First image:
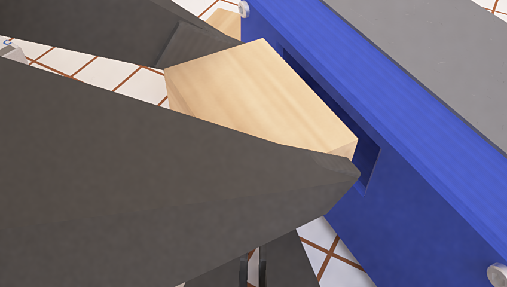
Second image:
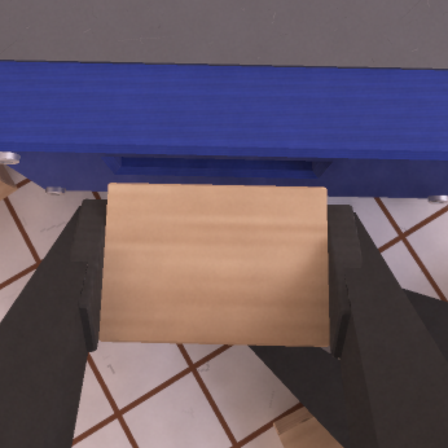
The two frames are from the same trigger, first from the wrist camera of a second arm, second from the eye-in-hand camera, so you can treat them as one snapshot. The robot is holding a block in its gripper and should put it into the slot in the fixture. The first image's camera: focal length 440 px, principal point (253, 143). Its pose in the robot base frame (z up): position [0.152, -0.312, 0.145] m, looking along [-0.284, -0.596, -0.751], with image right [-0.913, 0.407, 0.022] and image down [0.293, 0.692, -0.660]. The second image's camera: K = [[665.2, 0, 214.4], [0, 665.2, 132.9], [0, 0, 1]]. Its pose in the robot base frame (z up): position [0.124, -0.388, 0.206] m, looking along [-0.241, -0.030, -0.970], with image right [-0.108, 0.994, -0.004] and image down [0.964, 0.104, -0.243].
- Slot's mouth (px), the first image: (318, 115)
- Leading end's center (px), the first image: (303, 104)
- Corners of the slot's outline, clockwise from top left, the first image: (279, 47), (375, 149), (361, 190), (275, 90)
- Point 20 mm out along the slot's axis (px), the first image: (261, 137)
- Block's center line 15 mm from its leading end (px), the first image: (258, 121)
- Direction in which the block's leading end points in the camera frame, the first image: [0.87, -0.35, 0.34]
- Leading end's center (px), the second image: (217, 190)
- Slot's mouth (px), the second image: (216, 168)
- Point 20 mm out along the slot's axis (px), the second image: (214, 252)
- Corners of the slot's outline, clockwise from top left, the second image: (108, 158), (323, 162), (312, 177), (120, 173)
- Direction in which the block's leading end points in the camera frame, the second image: [0.02, -0.97, 0.25]
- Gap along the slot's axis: 6.7 mm
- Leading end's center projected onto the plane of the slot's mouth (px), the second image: (218, 161)
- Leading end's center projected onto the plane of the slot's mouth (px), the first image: (322, 97)
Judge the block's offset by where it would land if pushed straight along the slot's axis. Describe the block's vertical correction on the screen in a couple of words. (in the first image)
Move it down
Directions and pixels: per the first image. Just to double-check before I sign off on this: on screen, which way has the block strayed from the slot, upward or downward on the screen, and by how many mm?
Upward, 4.7 mm
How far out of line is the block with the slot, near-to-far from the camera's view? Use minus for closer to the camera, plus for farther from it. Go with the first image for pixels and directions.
-6.6 mm
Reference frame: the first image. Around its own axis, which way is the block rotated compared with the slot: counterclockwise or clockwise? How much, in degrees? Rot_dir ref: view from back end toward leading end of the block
0°
